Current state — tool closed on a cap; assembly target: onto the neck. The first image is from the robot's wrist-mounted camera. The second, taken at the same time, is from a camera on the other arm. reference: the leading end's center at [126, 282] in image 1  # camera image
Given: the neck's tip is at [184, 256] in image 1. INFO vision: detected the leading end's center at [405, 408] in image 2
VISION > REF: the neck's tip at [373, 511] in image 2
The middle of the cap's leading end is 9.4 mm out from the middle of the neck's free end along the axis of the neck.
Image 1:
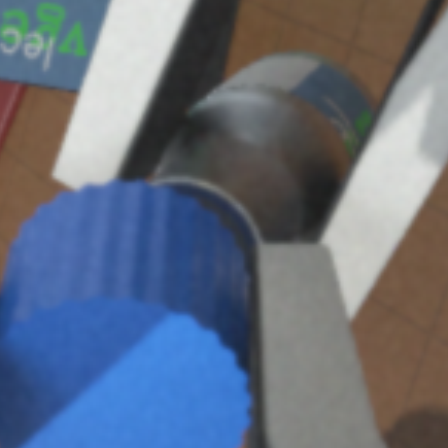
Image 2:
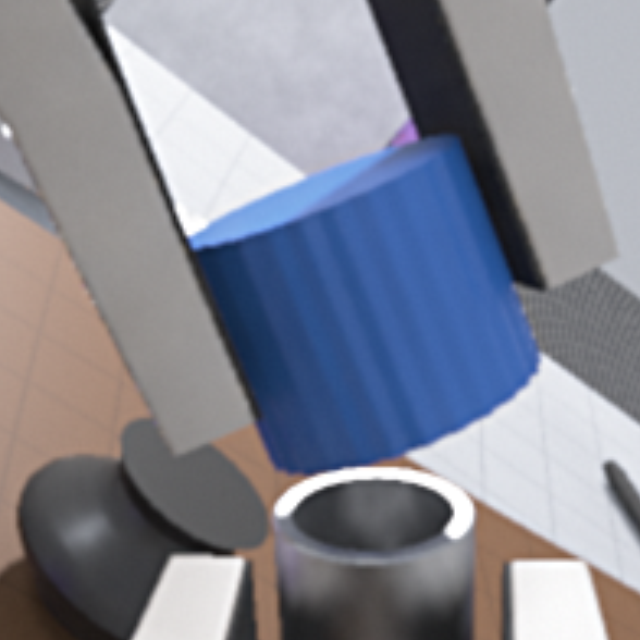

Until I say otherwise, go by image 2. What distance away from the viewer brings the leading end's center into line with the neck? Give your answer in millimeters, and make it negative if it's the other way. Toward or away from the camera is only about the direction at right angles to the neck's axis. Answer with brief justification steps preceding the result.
Image 2: leading end at [405, 408], neck at [373, 511]
Image 1: leading end at [126, 282], neck at [184, 256]
Let g be the gap along the axis, d the offset away from image 2's camera, and s the offset to the right in image 2
s ≈ 2.9 mm
In image 2 it looks 8.8 mm out along the axis: 0.89 g + 0.46 d - 0.01 s = 8.8
In image 1 it looks 6.2 mm out along the axis: 0.46 g + 0.83 d + 0.32 s = 6.2
Solving: g = 9.3 mm, d = 1.2 mm
Final answer: -1.2
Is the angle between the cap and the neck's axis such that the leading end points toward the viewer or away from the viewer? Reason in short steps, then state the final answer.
If it were straight, the cap would be seen about 67° from end-on
It's seen about 74° from end-on
Its tail end leans 74 - 67 = 7° away from the viewer, so its leading end points toward the viewer
Final answer: Toward
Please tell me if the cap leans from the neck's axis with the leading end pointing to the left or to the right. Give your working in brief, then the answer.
Leading end at [405, 408]
20 mm back along its center line: [319, 194]
If it were straight, that would be at [402, 184]
The difference has a component of 83.3 px to the left
At about 12.08 px/mm, that's 83.3 / 12.08 = 6.9 mm
Its tail end leans asin(6.9 / 20) = 20° that way, so its leading end points to the right
Final answer: Right
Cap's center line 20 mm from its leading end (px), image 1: [113, 403]
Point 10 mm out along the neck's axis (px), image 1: [153, 288]
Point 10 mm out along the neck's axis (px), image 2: [371, 407]
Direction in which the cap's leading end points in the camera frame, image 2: [0.35, 0.93, 0.11]
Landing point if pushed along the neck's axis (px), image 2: [407, 505]
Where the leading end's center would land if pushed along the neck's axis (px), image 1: [157, 253]
